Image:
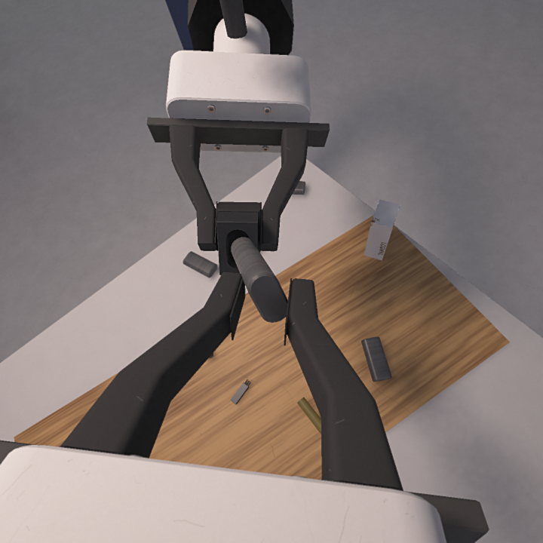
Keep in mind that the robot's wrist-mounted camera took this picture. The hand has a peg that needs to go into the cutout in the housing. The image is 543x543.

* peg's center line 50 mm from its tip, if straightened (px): (244, 313)
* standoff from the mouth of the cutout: 9 mm
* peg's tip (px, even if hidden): (247, 257)

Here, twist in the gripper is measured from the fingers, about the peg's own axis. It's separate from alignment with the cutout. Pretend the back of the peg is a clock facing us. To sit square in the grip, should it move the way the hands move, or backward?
It should move the way the hands move, 27°.
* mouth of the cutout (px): (238, 249)
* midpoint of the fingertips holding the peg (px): (267, 287)

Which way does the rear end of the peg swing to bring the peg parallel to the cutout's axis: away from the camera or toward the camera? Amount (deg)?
away, 9 deg

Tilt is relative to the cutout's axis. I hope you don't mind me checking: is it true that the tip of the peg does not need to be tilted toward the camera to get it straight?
No
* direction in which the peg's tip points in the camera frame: [-0.27, -0.37, 0.89]
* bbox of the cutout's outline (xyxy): [225, 230, 249, 268]
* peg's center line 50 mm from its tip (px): (269, 297)

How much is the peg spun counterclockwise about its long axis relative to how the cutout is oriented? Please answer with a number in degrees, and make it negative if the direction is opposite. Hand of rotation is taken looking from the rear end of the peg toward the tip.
24

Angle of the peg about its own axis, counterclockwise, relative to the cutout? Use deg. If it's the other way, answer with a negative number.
24

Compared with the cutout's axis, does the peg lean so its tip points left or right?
left

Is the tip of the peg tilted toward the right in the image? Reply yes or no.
no
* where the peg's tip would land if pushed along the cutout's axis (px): (247, 249)
